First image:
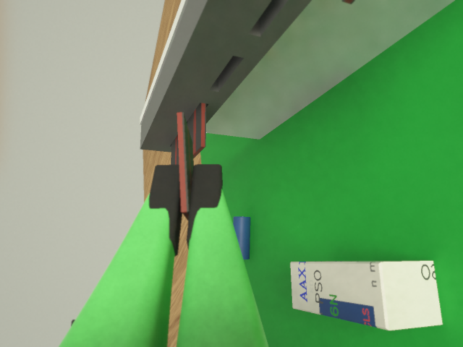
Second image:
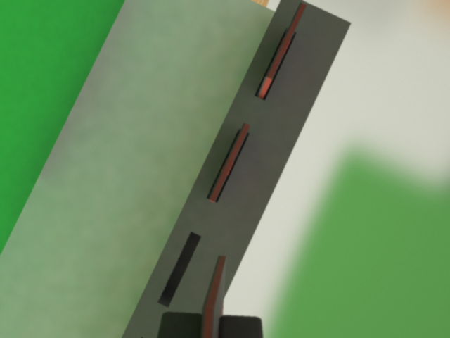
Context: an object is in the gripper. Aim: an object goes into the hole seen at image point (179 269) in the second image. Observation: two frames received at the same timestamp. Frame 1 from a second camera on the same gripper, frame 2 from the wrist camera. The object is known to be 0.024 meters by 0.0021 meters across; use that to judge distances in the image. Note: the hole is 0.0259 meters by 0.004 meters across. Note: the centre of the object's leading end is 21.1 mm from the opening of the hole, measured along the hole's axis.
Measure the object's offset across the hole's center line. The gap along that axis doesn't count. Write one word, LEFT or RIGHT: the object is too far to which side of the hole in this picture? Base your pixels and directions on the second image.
RIGHT

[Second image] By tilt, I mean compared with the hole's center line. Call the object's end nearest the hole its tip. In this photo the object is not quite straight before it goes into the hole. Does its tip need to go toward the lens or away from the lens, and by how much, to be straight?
Away from the lens, 5°

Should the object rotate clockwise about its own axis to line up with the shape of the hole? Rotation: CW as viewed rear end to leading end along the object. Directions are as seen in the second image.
yes

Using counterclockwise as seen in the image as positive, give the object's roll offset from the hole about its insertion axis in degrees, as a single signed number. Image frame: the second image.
22

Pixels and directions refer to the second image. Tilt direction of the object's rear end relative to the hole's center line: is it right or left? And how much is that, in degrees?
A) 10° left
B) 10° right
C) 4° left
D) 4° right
C

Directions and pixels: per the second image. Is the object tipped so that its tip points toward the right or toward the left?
Its tip points toward the right.
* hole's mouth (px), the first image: [224, 75]
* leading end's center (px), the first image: [185, 128]
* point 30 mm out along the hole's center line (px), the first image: [225, 154]
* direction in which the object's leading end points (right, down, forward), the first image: [-0.09, -0.95, 0.31]
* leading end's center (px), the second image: [220, 299]
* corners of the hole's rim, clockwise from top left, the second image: [190, 231], [201, 236], [168, 307], [157, 302]
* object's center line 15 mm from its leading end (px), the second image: [214, 326]
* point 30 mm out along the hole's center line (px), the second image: [164, 301]
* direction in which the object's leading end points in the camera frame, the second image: [0.07, -0.04, 1.00]
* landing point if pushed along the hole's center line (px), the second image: [220, 277]
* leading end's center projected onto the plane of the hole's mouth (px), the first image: [186, 73]
